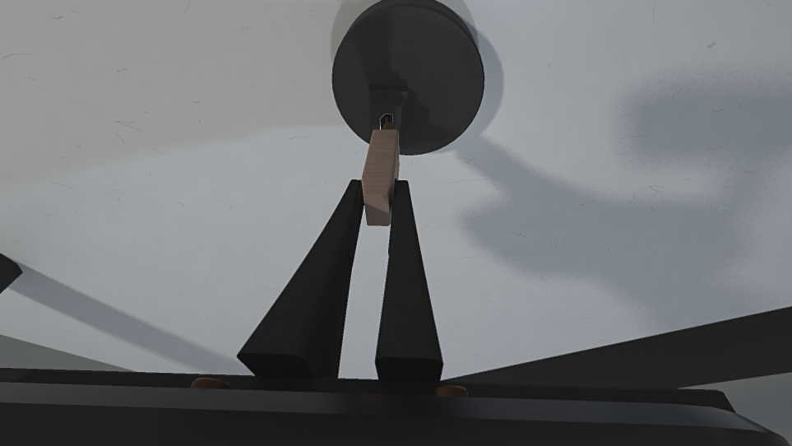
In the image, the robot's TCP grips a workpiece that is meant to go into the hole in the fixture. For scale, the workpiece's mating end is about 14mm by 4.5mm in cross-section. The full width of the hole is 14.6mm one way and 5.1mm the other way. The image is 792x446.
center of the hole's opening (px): (386, 129)
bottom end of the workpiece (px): (388, 137)
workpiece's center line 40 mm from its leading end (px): (379, 198)
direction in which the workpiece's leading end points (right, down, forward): [0.03, -0.66, 0.75]
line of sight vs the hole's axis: 31°
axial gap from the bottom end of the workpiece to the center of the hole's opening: 8 mm
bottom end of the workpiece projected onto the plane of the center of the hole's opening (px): (389, 127)
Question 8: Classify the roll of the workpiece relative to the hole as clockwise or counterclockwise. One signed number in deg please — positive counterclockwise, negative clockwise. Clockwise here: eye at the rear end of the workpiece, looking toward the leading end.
+3
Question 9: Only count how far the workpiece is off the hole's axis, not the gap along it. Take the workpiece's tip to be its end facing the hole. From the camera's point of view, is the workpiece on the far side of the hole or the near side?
The near side
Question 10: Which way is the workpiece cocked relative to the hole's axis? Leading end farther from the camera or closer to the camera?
farther
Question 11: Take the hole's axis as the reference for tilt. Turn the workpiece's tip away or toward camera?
toward
